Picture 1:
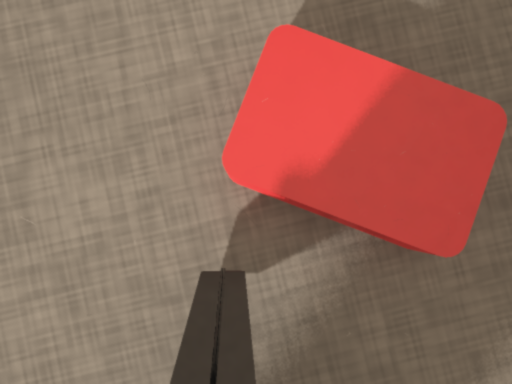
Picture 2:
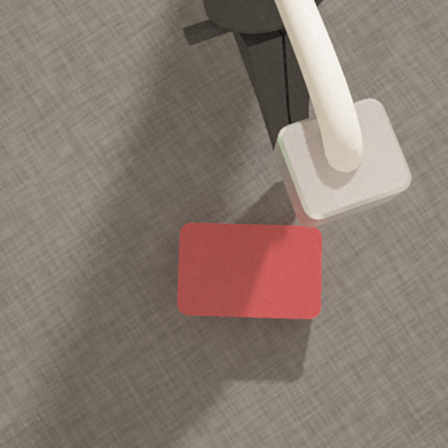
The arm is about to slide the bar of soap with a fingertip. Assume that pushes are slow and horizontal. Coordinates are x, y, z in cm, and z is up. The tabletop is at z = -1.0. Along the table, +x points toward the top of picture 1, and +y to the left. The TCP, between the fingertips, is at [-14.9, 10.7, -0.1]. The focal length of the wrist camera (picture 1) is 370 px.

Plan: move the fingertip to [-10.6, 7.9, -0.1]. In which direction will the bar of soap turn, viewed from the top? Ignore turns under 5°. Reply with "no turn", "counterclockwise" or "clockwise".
clockwise

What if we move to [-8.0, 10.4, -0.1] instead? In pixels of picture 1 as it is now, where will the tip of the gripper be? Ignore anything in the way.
[233, 98]

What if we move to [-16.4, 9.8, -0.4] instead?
[248, 318]

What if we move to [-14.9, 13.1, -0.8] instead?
[162, 278]
